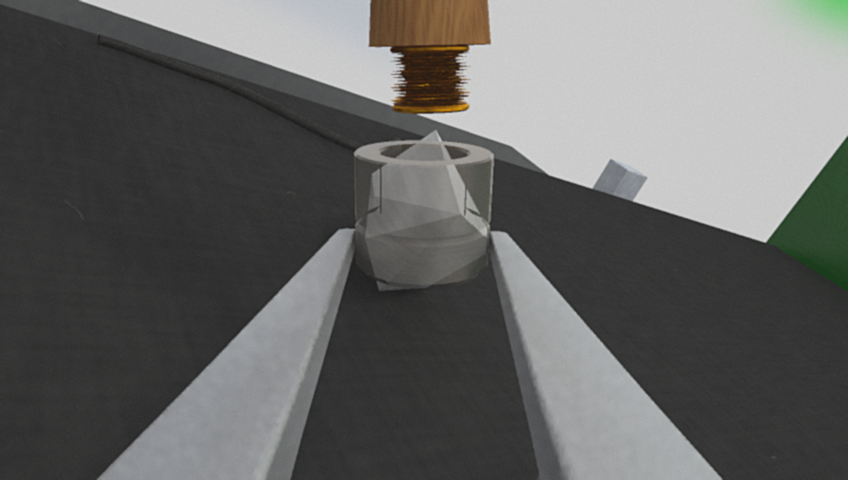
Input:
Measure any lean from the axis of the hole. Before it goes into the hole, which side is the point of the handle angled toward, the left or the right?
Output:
It's angled toward the right.

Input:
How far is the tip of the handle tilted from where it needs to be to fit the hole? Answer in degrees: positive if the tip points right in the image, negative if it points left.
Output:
+2°

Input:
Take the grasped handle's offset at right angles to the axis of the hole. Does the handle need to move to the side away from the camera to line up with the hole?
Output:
No

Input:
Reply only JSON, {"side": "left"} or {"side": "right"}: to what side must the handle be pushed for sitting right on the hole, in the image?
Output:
{"side": "left"}

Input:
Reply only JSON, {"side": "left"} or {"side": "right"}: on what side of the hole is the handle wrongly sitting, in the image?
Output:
{"side": "right"}

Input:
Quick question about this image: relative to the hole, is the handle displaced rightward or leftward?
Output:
It's displaced rightward.
